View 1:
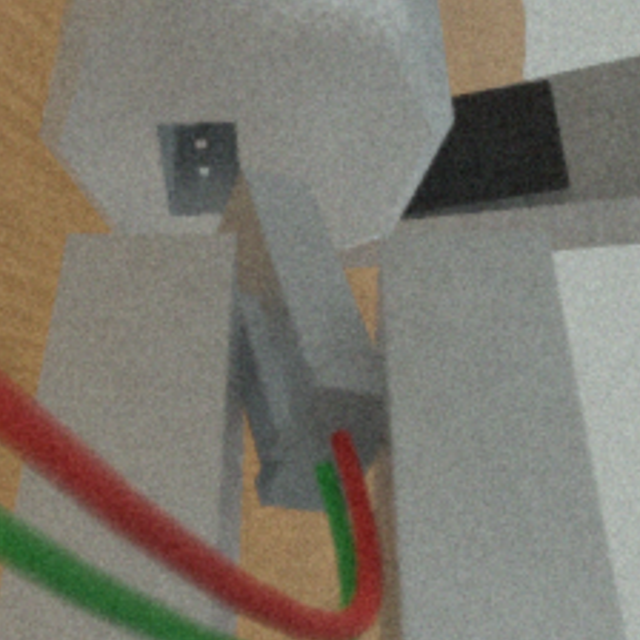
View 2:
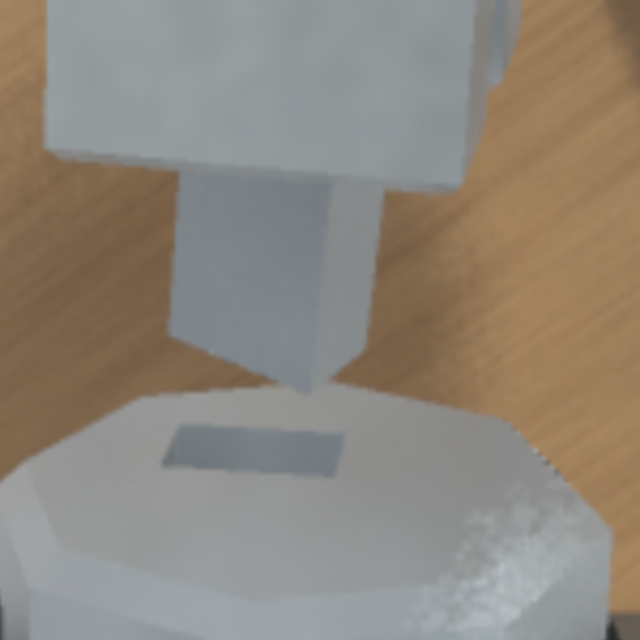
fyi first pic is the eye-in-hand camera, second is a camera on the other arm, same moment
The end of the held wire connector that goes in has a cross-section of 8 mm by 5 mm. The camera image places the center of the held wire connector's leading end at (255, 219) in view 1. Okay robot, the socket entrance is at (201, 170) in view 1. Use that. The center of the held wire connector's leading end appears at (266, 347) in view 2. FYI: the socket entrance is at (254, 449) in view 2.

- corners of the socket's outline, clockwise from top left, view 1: (156, 124), (235, 121), (244, 213), (170, 216)
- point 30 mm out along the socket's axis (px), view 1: (180, 488)
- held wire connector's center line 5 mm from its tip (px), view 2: (274, 257)
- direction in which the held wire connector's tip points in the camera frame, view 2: [-0.06, 0.85, 0.52]
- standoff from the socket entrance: 7.1 mm
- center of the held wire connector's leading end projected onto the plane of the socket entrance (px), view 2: (265, 483)
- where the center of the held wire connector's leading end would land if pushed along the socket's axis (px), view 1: (256, 156)
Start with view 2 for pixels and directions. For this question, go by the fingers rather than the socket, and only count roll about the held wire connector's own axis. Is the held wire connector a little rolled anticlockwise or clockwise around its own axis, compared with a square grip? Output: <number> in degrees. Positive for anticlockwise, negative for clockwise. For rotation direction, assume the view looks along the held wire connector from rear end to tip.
-21
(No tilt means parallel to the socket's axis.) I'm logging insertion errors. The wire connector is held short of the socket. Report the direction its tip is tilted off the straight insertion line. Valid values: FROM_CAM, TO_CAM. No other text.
FROM_CAM
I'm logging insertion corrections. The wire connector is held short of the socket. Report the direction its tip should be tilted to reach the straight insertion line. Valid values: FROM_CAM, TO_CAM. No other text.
TO_CAM
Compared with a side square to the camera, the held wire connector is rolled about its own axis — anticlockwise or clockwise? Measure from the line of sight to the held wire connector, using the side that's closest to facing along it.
clockwise
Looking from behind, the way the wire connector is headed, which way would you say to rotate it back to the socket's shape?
Counterclockwise.
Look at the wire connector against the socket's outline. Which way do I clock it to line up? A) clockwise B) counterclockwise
B
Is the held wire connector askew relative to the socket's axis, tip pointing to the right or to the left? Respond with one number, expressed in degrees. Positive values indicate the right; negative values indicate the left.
-4
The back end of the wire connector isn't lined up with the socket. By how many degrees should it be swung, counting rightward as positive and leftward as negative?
-4°
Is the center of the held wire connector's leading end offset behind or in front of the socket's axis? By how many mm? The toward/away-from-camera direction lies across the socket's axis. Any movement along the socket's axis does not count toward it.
4.3 mm in front
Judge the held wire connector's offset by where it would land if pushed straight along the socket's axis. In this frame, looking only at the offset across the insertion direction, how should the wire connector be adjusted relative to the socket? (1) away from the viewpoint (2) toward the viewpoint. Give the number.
1
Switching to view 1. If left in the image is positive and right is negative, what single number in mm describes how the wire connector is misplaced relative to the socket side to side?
-4.1 mm
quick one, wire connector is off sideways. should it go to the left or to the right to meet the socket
to the left
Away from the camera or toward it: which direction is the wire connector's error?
Toward the camera.
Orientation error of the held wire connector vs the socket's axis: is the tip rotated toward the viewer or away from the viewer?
away
